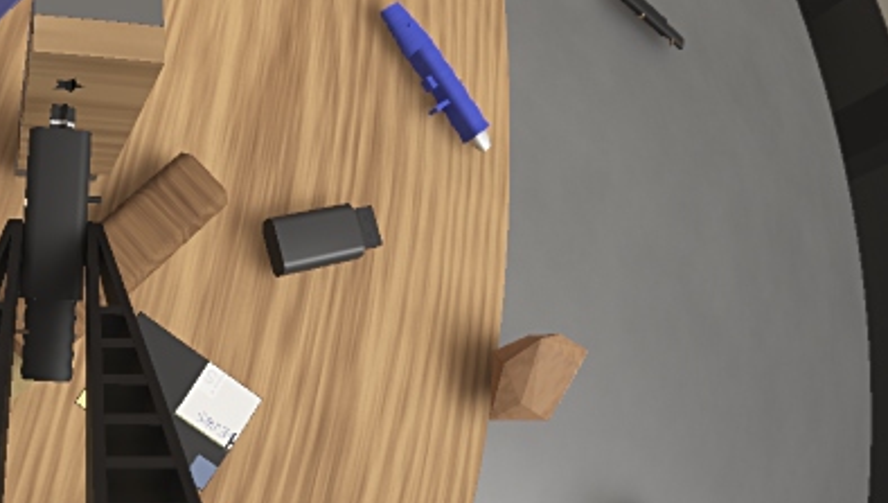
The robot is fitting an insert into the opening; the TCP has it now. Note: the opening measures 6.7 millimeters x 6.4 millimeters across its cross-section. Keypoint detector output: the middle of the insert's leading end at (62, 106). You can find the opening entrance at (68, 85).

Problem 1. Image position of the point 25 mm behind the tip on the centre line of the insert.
(55, 227)
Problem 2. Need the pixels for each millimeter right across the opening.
5.0
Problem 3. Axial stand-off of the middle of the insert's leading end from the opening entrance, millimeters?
2.8 mm
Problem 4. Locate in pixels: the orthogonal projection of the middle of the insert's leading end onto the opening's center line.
(67, 97)
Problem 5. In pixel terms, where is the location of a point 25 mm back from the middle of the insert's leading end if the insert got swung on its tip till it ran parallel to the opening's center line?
(57, 224)
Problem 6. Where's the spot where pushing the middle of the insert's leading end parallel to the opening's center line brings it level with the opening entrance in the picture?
(62, 94)
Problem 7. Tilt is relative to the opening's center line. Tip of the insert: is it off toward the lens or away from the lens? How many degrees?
Toward the lens, 9°
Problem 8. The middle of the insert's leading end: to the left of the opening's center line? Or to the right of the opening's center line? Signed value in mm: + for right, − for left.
-1.0
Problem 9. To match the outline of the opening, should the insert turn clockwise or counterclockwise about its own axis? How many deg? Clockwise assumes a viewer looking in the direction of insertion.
Hard to tell from this view: probably between 21° clockwise and 19° counterclockwise. A closer look or another angle would help.
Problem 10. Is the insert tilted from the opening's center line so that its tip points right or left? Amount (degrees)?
right, 1°
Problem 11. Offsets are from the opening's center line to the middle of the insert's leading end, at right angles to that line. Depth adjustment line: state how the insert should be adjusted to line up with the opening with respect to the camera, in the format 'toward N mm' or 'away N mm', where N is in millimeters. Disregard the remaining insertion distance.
toward 4.4 mm
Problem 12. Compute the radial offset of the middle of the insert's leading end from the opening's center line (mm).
4.5 mm
